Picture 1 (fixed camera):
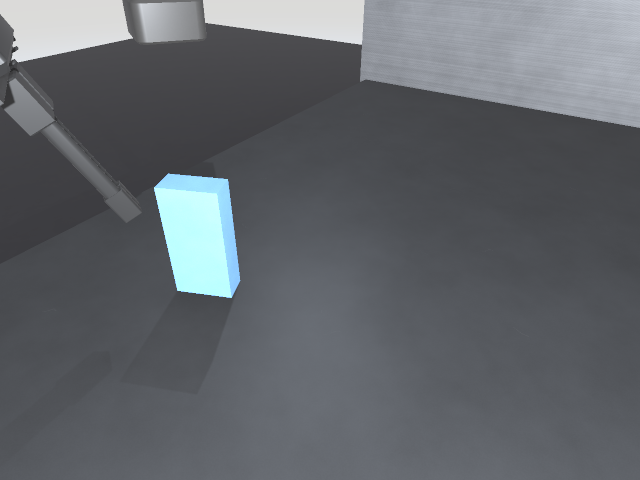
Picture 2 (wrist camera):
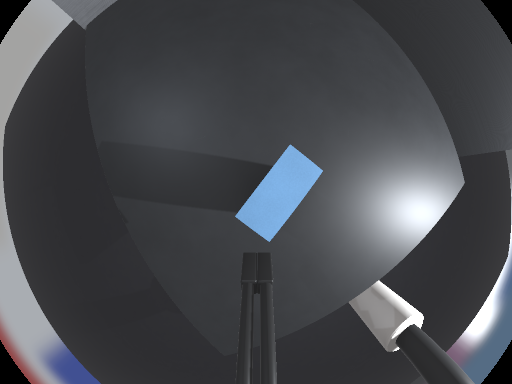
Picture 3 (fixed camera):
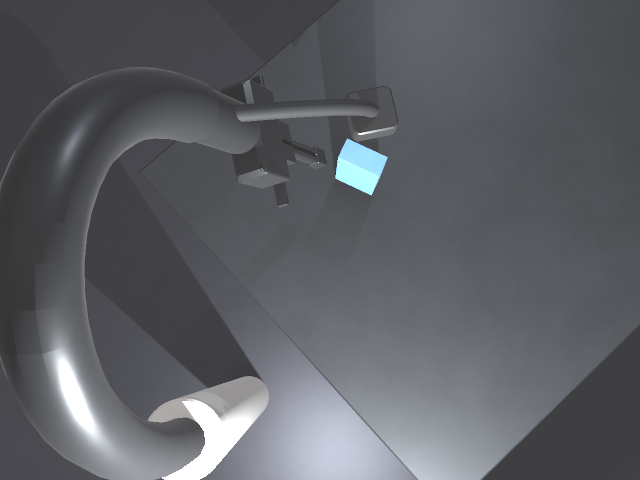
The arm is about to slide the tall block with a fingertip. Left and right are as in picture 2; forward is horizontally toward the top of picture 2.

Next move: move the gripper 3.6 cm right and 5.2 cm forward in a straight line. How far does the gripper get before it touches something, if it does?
About 1.5 cm
